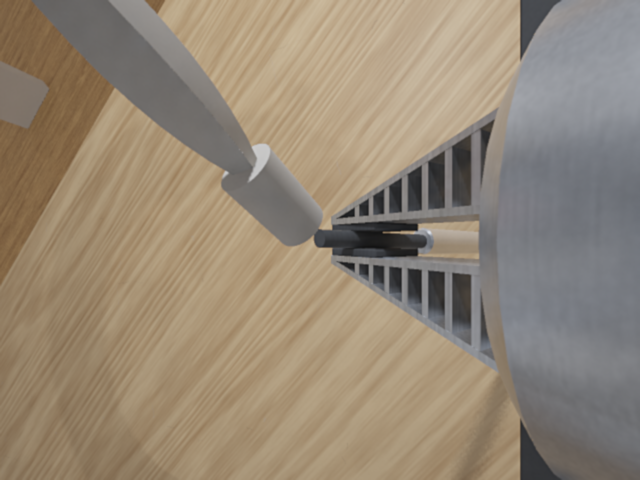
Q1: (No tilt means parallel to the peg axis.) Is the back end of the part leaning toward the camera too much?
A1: Yes
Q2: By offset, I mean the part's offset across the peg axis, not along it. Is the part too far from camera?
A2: No
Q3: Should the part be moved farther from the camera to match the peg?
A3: Yes
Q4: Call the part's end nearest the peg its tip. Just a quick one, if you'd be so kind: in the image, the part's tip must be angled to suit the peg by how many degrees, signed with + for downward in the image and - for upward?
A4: -33°
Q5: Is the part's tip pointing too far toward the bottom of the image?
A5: Yes
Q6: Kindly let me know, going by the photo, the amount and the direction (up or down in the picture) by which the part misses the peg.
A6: Up, 3.1 mm
